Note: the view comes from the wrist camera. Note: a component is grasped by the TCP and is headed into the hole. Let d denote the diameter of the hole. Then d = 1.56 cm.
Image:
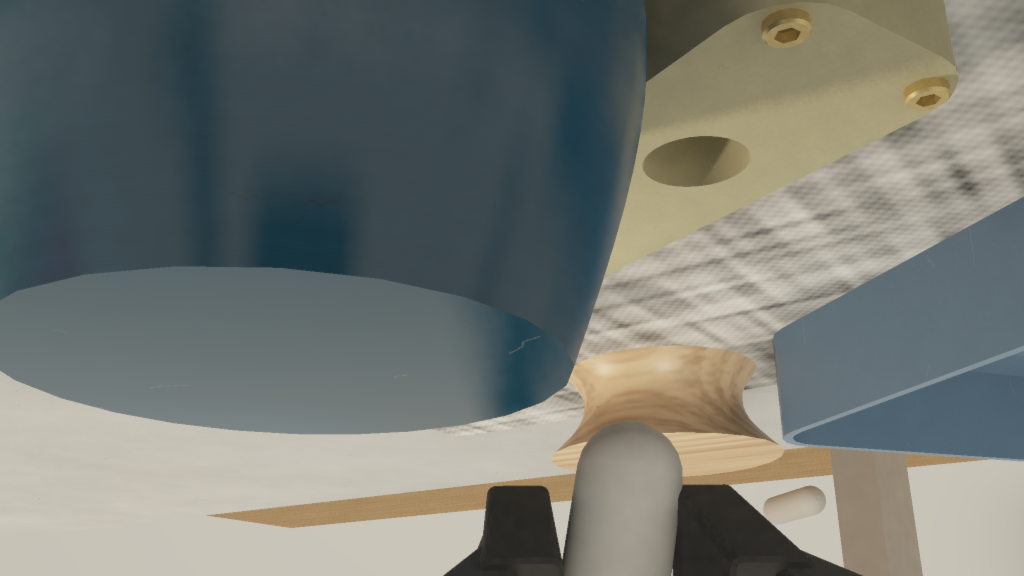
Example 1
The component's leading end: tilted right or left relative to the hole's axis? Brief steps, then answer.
Leading end at (636, 423)
20 mm back along its center line: (616, 570)
If it were straight, that would be at (643, 572)
The difference has a component of 27.7 px left
At about 7.58 px/mm, that's 27.7 / 7.58 = 3.7 mm
Its rear end leans asin(3.7 / 20) = 11° that way, so its leading end points right
Answer: right

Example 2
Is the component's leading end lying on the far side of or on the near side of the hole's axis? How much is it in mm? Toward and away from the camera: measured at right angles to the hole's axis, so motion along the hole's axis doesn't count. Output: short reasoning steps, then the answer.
Leading end at (636, 423), hole at (696, 162)
Gap along the axis ≈ 37.1 mm
Pushed straight in, it lands at (624, 185)
Its miss has a component of 16.8 px to the far side
Scale that way ≈ 3.06 px/mm
Offset = 16.8 / 3.06 = 5.5 mm
Answer: far side, 5.5 mm

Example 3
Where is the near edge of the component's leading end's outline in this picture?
(635, 421)

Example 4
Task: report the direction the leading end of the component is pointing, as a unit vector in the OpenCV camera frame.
[0.18, -0.93, 0.33]

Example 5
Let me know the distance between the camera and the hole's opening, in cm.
14.7 cm

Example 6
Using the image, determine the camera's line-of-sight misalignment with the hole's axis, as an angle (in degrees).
62°
